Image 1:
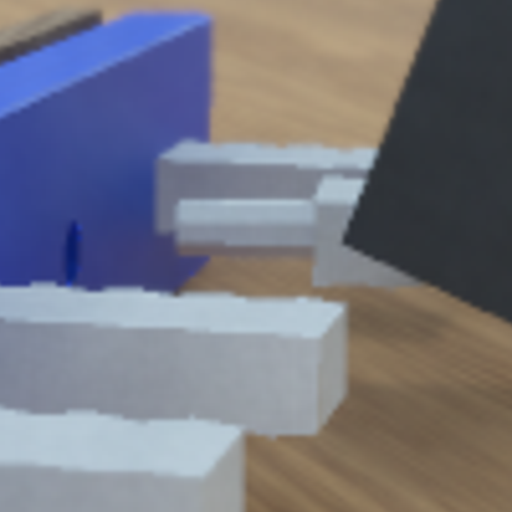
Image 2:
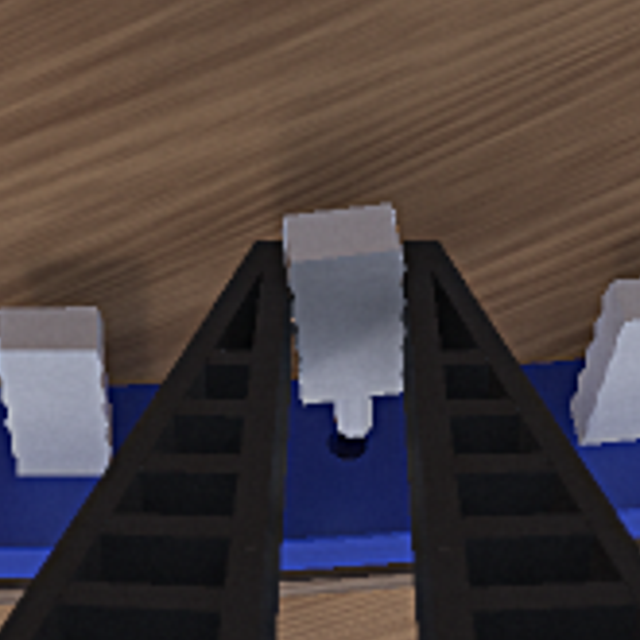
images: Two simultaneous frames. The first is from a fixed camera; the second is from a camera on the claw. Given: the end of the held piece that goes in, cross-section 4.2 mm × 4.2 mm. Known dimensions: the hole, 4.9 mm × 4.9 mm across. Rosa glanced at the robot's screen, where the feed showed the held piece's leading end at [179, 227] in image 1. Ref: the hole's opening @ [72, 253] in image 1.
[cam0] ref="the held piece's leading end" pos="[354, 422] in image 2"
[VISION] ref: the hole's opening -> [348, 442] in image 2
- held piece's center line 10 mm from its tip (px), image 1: [306, 229]
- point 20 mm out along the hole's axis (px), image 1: [321, 265]
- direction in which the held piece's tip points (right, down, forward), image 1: [-1.00, -0.01, 0.08]
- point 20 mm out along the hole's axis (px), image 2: [359, 353]
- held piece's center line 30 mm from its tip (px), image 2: [344, 277]
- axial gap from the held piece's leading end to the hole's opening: 8.6 mm
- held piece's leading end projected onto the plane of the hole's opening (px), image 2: [349, 458]
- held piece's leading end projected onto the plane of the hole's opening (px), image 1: [73, 222]
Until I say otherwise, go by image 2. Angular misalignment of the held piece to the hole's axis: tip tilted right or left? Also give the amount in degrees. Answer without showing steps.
right, 6°
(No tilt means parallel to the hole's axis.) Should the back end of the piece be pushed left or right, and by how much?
Right, 6°
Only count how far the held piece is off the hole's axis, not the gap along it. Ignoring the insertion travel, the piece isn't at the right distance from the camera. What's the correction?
Move it farther from the camera.
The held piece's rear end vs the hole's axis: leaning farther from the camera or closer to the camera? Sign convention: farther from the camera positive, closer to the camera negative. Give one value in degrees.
-2
